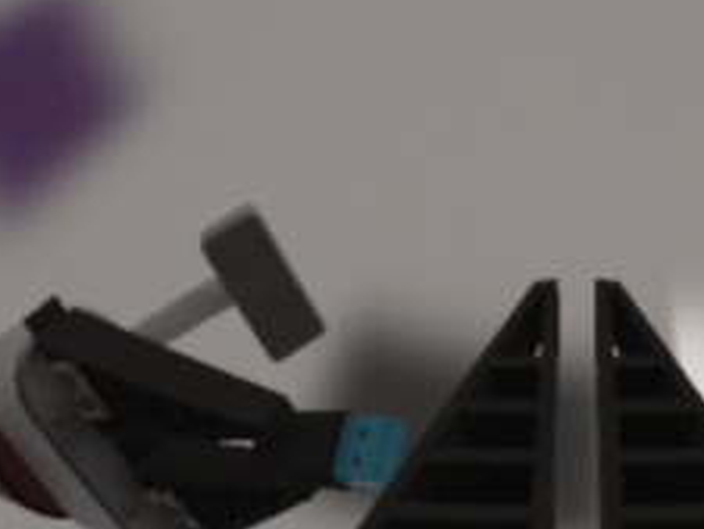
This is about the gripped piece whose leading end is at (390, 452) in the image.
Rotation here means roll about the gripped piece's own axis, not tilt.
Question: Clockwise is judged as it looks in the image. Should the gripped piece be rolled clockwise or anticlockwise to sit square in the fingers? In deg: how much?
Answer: Clockwise, 27°
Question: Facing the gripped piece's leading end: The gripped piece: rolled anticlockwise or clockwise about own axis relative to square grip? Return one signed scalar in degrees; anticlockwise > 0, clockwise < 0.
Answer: 27
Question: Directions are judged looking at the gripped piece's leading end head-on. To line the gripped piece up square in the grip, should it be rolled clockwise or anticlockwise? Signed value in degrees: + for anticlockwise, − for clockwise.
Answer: -27
